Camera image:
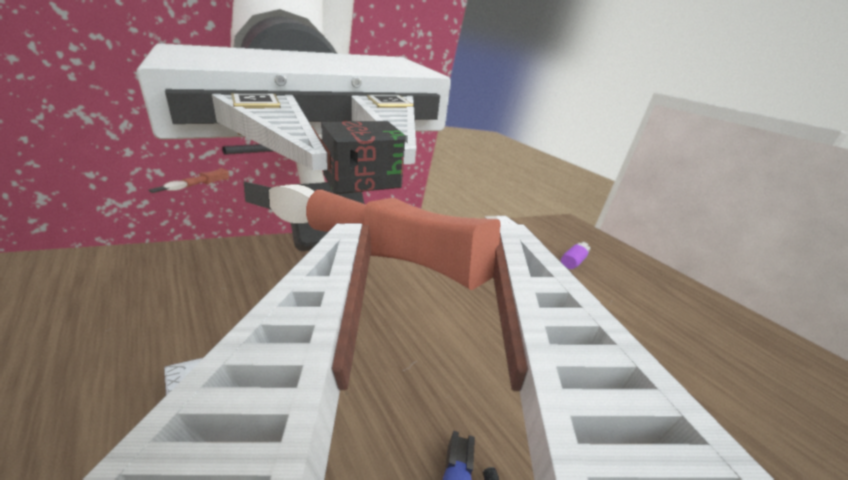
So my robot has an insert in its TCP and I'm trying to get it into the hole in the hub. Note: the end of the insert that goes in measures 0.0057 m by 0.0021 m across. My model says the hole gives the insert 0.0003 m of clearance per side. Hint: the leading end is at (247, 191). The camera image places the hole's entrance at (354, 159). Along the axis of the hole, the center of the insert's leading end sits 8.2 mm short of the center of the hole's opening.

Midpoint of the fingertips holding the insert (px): (430, 235)
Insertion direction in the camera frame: [-0.43, -0.51, 0.74]
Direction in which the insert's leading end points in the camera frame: [-0.80, -0.21, 0.57]
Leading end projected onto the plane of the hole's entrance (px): (245, 179)

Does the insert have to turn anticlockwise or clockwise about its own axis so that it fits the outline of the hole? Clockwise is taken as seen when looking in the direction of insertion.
Anticlockwise

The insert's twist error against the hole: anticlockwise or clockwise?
The twist error is clockwise.

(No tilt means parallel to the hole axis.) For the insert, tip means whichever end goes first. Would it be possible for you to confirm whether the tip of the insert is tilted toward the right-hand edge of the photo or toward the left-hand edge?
It is tilted toward the left-hand edge.

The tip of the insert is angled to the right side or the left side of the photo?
It is angled to the left side.

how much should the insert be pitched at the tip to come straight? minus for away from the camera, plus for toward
+3°
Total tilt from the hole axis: 29 degrees
